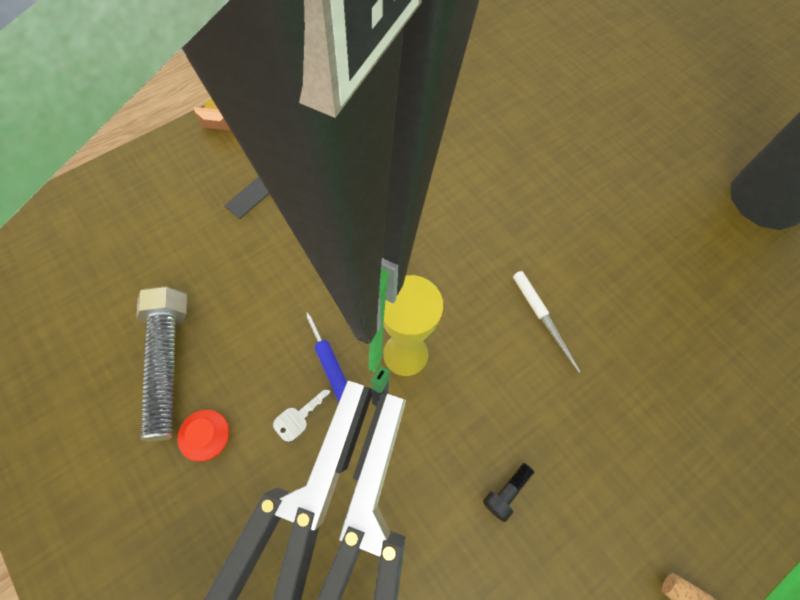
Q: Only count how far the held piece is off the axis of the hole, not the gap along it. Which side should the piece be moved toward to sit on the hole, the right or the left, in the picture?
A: right

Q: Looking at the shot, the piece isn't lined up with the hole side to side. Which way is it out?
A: Left

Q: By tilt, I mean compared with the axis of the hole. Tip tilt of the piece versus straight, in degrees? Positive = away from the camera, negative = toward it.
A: -2°
